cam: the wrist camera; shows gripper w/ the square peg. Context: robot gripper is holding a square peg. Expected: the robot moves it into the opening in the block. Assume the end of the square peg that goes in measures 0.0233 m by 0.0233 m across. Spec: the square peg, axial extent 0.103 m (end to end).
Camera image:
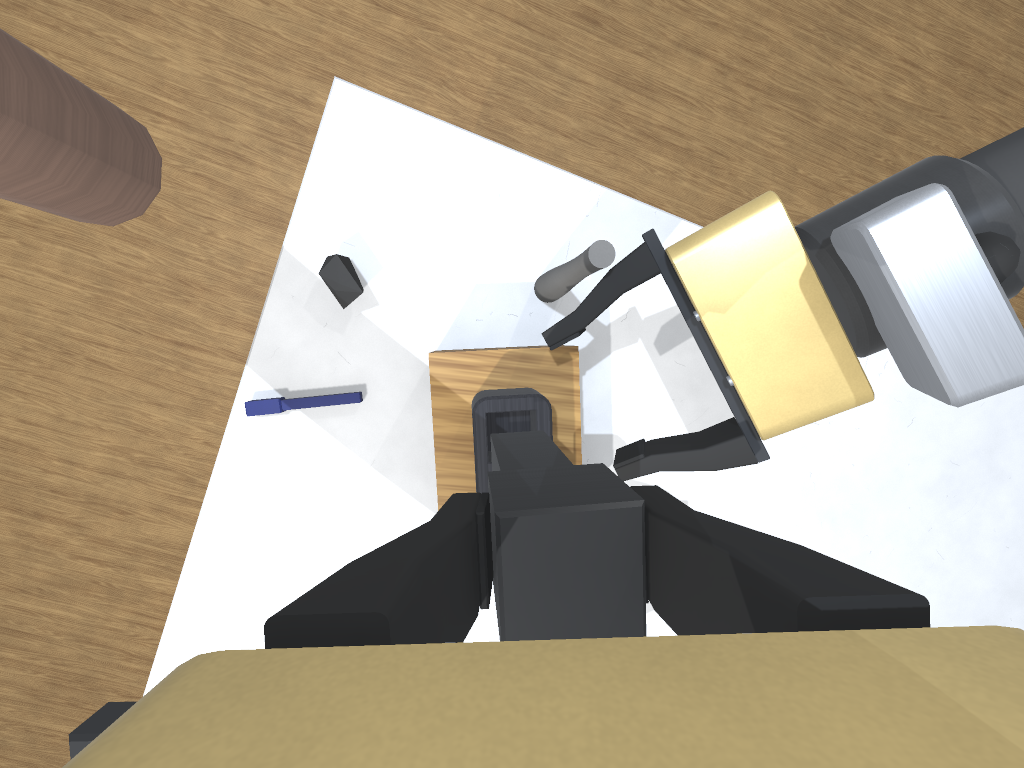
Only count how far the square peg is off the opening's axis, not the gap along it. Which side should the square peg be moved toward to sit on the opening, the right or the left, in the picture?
right

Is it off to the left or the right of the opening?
left
